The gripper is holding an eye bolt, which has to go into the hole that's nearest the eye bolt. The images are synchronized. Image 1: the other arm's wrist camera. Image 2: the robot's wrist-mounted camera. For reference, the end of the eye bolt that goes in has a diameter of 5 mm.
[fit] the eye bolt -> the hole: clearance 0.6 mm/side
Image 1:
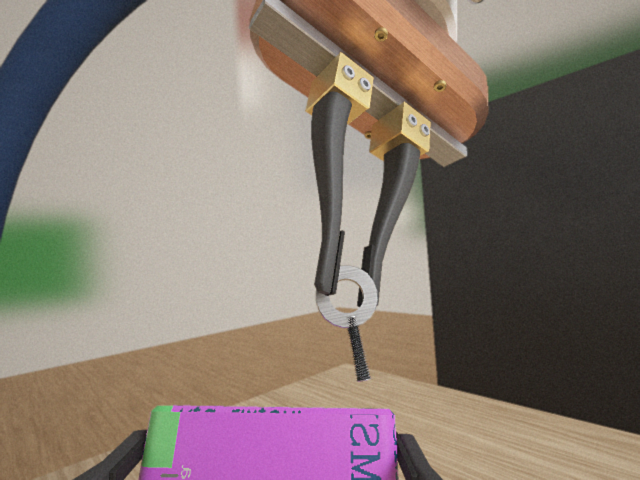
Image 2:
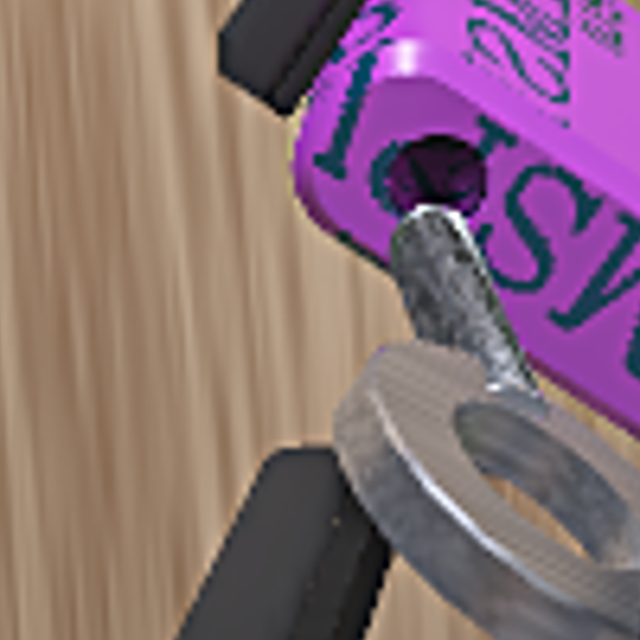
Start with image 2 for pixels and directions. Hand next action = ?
Swing the eye bolt's tail end 14° left, pivoting on its tip. Then guide it straight in.
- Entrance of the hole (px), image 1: (364, 408)
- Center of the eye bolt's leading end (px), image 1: (364, 380)
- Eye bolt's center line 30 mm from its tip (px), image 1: (344, 287)
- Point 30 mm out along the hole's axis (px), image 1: (361, 311)
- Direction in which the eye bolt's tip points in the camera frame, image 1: [0.19, 0.94, -0.28]
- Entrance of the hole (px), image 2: (437, 184)
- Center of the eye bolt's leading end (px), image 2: (428, 243)
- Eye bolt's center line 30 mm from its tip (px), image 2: (547, 550)
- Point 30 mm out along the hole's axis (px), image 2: (405, 461)
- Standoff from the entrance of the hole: 8.1 mm
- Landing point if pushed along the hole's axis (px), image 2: (436, 181)
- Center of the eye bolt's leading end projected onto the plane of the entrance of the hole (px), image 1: (364, 408)
